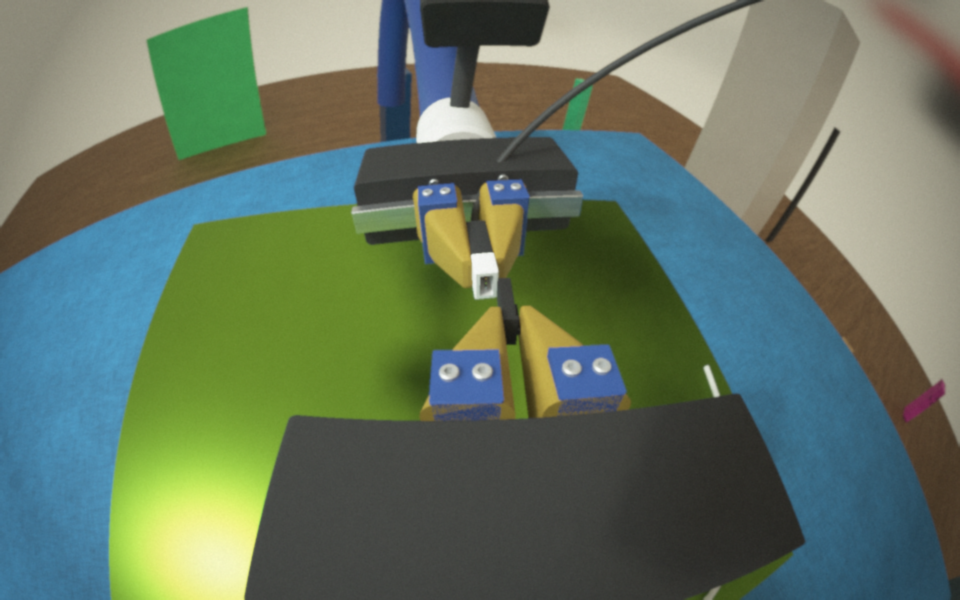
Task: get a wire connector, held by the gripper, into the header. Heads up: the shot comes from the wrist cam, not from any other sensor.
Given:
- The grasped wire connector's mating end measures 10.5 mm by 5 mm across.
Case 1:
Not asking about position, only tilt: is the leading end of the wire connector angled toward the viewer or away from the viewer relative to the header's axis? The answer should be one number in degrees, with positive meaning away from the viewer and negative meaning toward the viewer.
10
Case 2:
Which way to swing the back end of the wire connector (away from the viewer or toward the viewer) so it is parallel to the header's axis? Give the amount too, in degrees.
away, 10°
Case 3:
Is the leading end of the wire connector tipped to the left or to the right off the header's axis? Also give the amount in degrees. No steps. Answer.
right, 4°
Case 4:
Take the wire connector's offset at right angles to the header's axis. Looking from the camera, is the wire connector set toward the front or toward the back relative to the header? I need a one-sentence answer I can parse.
It is set toward the back.
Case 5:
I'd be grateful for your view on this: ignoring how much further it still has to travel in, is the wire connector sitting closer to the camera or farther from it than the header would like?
farther
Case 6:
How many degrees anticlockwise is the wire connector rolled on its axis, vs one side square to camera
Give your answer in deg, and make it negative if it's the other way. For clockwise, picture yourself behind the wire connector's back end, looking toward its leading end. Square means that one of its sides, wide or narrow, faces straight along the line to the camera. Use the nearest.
-9
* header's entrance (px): (486, 286)
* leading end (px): (503, 288)
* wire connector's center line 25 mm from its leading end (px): (509, 332)
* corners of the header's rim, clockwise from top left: (479, 276), (493, 275), (492, 294), (479, 296)
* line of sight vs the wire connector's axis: 37°
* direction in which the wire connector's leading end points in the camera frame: [-0.03, -0.62, 0.78]
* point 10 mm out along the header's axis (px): (490, 304)
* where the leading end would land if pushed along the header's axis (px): (502, 286)
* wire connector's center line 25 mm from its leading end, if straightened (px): (516, 339)
